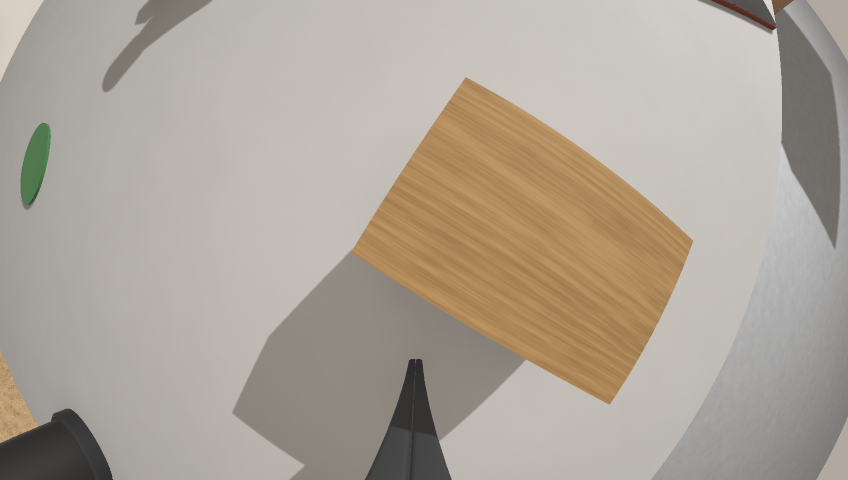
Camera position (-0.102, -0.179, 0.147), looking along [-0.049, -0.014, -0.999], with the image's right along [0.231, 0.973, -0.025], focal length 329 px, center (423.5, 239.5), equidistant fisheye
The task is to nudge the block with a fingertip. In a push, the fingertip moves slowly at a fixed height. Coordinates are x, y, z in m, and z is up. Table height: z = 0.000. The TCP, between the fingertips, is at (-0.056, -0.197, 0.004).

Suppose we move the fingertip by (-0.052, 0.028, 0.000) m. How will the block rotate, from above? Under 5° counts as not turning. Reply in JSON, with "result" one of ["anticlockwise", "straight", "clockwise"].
{"result": "clockwise"}

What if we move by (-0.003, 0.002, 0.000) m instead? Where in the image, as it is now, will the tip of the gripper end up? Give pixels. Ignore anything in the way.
(418, 356)
